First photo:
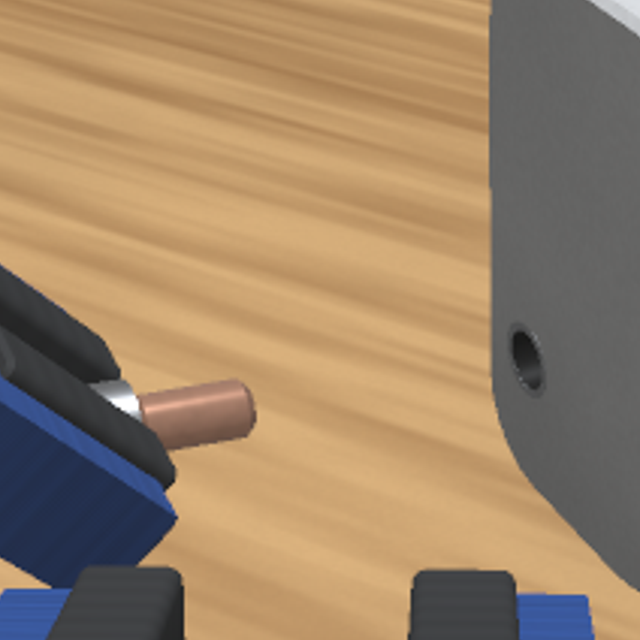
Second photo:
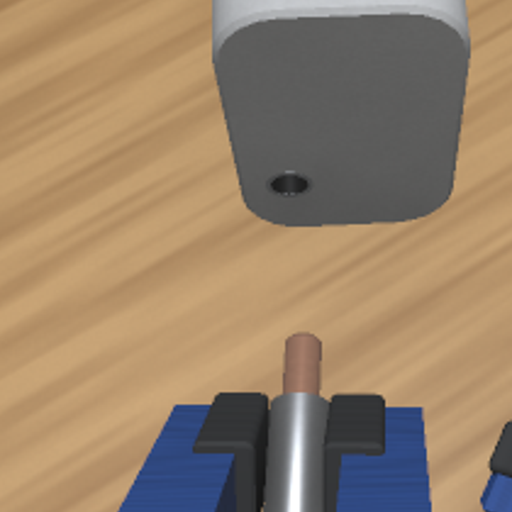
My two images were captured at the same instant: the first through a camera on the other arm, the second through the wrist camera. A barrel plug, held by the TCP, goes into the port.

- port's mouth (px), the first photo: (526, 360)
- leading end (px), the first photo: (249, 406)
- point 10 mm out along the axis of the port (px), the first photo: (437, 387)
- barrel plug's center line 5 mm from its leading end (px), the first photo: (196, 415)
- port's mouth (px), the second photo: (289, 184)
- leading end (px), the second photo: (303, 338)
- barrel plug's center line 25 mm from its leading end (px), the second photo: (295, 496)
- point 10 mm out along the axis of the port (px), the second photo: (291, 238)
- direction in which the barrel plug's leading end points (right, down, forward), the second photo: [0.00, -0.89, 0.46]
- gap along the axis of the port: 30 mm
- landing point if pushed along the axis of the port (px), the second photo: (297, 166)
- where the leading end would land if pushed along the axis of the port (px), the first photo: (535, 321)

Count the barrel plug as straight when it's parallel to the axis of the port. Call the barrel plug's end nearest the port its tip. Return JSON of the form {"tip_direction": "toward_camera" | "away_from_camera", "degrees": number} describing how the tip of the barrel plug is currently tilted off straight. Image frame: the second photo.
{"tip_direction": "away_from_camera", "degrees": 5}

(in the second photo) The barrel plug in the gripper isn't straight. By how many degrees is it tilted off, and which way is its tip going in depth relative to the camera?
5°, tip away from the camera

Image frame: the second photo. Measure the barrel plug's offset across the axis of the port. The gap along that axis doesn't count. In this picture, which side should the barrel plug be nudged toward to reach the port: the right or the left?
It should be nudged toward the left.

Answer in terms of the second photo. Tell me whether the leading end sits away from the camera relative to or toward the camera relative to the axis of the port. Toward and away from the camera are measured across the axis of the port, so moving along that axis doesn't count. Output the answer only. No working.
toward

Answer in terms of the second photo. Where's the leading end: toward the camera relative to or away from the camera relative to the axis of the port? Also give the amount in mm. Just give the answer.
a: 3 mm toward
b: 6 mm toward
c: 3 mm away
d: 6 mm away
b
